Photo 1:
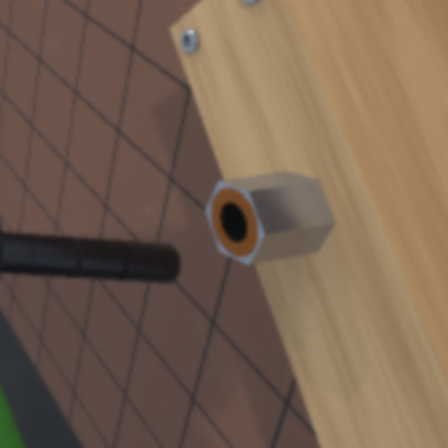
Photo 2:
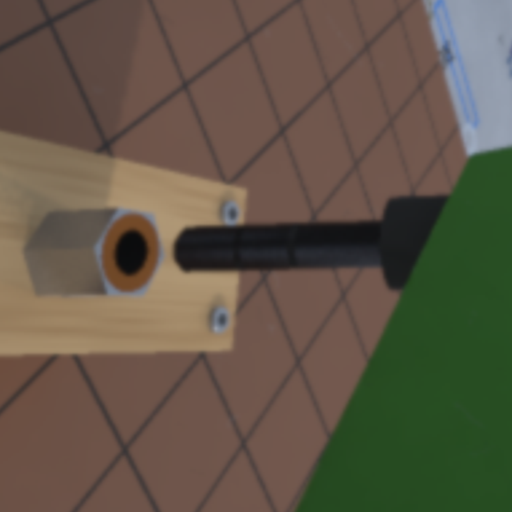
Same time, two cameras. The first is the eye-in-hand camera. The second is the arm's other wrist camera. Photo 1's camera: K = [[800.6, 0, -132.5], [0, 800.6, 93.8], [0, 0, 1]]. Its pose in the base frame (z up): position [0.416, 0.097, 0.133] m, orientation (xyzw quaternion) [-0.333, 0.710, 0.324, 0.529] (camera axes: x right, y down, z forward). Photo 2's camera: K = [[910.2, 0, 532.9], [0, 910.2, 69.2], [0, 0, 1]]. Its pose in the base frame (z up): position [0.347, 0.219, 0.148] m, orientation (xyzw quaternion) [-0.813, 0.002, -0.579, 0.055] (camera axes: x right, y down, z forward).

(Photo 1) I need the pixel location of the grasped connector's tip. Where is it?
(174, 264)
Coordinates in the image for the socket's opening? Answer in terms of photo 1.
(233, 222)
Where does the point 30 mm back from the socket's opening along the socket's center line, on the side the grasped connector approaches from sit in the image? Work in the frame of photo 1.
(67, 250)
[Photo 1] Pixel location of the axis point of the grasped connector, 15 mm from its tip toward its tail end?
(83, 257)
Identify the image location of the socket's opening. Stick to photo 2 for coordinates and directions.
(131, 252)
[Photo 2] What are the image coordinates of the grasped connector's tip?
(180, 249)
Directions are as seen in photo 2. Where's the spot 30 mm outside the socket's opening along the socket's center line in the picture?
(306, 246)
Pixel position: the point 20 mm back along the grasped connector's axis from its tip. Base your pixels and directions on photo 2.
(320, 245)
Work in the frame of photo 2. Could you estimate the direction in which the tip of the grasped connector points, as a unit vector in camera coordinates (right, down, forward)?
[-0.99, 0.05, 0.11]
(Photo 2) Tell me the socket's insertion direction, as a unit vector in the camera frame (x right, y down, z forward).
[-0.94, 0.09, 0.32]
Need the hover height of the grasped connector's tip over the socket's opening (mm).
13.1
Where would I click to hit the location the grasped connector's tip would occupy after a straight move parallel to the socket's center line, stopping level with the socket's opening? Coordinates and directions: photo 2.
(105, 252)
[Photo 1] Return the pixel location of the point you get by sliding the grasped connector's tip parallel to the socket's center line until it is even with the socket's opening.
(245, 251)
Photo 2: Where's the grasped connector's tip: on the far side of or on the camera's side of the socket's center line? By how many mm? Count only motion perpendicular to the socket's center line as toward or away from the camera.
4.9 mm to the camera's side
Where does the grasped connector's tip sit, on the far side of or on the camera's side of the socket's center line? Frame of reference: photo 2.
Camera's side
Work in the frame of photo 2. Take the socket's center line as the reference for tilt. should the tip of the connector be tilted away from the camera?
yes
